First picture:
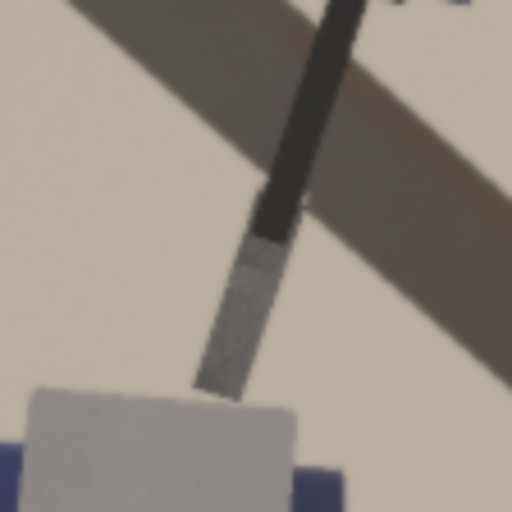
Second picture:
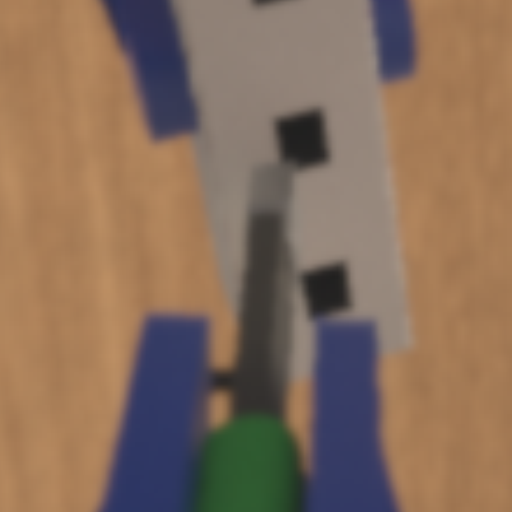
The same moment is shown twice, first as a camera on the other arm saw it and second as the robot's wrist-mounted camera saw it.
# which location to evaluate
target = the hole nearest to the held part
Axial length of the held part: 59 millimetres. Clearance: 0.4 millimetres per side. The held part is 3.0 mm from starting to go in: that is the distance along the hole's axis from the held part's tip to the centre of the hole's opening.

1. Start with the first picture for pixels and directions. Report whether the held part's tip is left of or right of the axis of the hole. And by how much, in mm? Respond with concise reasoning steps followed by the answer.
Leading end at (219, 387), hole at (170, 422)
Gap along the axis ≈ 3.0 mm
Pushed straight in, it lands at (215, 427)
Its miss has a component of 45.6 px right
Scale that way ≈ 14.02 px/mm
Offset = 45.6 / 14.02 = 3.3 mm
Final answer: 3.3 mm right

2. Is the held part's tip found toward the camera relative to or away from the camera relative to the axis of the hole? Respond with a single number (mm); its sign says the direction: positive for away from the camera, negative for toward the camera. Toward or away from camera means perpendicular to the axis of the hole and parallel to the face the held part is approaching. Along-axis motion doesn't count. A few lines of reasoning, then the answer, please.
The first picture: leading end at (219, 387), hole at (170, 422)
The second picture: leading end at (277, 192), hole at (302, 141)
Let g be the gap along the axis, d the offset away from the first picture's camera, and s the offset to the right in the first picture
s ≈ 3.3 mm
In the first picture it looks 2.9 mm out along the axis: 1.0 g - 0.05 d = 2.9
In the second picture it looks 3.2 mm out along the axis: 0.67 g + 0.74 d - 0.11 s = 3.2
Solving: g = 3.0 mm, d = 2.1 mm
Final answer: 2.1

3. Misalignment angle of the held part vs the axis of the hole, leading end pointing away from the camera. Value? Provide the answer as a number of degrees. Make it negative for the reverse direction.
19

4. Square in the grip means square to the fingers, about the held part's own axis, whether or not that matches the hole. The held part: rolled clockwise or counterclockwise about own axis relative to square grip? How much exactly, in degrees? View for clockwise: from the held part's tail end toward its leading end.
9° counterclockwise
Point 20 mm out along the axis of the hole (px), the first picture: (195, 146)
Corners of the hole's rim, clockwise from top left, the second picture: (272, 118), (322, 105), (331, 163), (282, 176)
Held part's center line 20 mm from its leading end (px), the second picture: (268, 304)
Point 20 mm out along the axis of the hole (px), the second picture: (366, 299)
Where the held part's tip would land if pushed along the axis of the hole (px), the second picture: (269, 170)

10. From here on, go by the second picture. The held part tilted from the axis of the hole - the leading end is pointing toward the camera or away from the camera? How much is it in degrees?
20° away

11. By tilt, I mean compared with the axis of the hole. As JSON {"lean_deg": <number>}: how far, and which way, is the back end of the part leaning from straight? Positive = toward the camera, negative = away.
{"lean_deg": 20}

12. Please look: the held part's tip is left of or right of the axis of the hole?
Left

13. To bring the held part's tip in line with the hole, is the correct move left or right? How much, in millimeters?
3.5 mm right
